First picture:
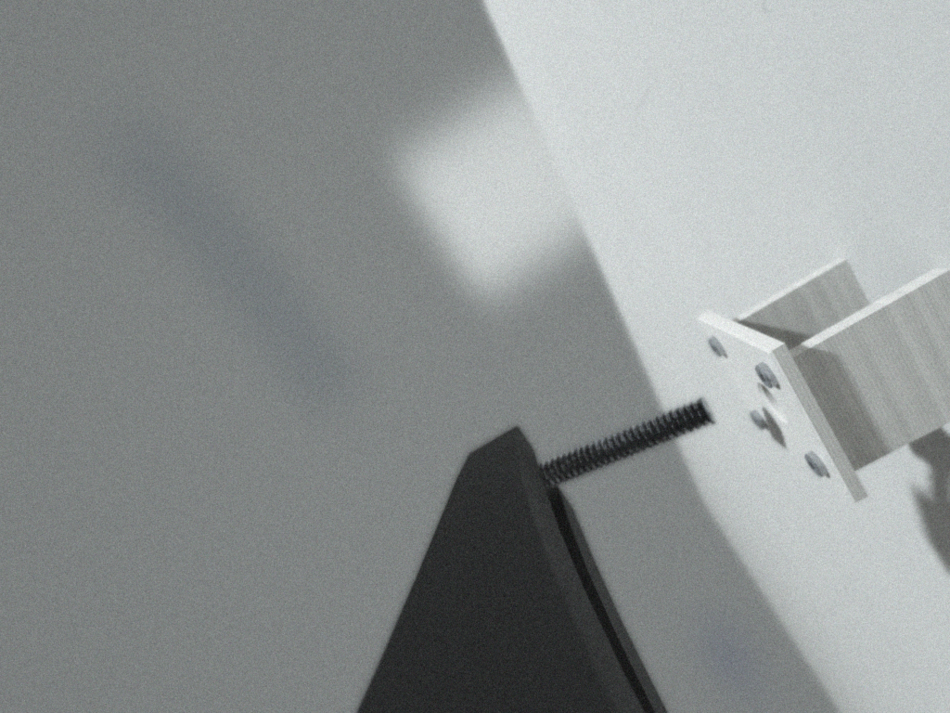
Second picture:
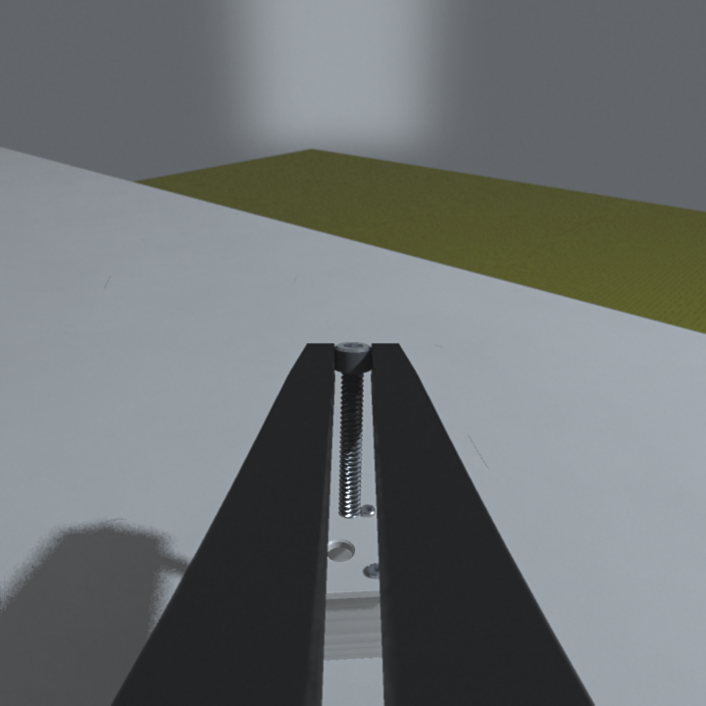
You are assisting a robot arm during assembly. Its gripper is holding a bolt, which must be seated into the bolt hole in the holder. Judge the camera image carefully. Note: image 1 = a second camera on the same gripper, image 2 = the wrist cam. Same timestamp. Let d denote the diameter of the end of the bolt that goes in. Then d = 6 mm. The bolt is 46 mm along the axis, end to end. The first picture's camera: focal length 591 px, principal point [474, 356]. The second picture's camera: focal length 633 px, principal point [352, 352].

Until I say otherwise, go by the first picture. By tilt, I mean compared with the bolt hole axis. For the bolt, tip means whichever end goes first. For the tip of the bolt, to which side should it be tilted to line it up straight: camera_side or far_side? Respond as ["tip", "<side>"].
["tip", "far_side"]
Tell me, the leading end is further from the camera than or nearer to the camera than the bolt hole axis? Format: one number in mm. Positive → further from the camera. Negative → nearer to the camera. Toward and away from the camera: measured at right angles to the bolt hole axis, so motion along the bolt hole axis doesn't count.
2.0
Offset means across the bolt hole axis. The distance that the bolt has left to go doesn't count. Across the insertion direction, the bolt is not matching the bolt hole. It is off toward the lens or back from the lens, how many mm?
Back from the lens, 2.0 mm.
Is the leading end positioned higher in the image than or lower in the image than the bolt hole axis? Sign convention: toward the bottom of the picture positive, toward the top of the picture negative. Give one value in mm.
-4.1
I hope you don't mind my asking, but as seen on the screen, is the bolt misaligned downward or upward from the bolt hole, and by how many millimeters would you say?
Upward, 4.1 mm
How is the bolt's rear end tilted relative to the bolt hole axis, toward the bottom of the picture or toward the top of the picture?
Up
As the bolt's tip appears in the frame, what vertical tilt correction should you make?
Tip tilted up
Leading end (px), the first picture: [710, 409]
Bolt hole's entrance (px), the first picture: [771, 402]
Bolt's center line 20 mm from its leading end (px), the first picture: [610, 449]
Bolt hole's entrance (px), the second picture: [339, 550]
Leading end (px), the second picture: [349, 513]
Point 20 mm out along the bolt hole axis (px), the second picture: [338, 490]
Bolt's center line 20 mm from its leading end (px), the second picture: [351, 442]
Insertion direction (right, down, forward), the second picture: [0.00, 0.89, 0.46]
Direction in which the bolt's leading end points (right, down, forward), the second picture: [-0.02, 0.97, 0.23]
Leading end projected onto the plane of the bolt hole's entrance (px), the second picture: [349, 539]
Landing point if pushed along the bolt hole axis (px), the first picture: [755, 384]
